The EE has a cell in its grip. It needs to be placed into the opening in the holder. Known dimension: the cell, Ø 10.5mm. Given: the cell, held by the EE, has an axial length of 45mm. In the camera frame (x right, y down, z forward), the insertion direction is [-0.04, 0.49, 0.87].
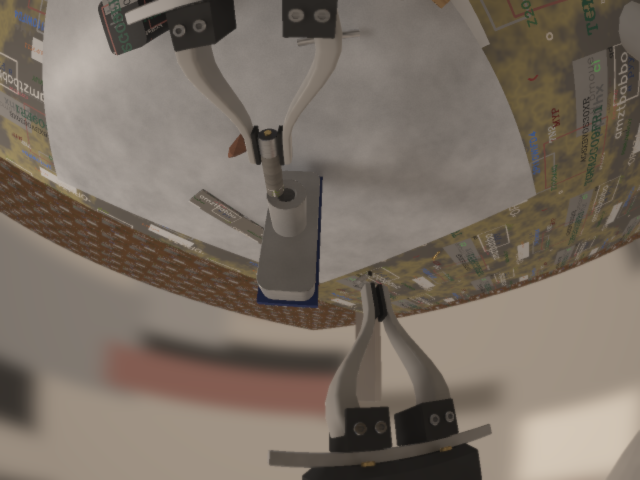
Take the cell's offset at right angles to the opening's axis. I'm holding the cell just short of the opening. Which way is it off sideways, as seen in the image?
Left.
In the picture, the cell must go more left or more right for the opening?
More right
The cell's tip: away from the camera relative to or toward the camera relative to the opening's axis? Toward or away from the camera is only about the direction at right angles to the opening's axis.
Away
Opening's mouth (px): (286, 193)
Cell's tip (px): (275, 191)
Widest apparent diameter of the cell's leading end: 16 px
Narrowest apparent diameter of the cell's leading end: 12 px
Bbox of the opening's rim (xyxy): [277, 187, 295, 200]
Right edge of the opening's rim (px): (295, 192)
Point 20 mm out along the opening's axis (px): (283, 171)
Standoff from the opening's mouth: 2.0 mm
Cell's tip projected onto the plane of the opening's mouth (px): (275, 193)
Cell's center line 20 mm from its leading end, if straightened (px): (271, 168)
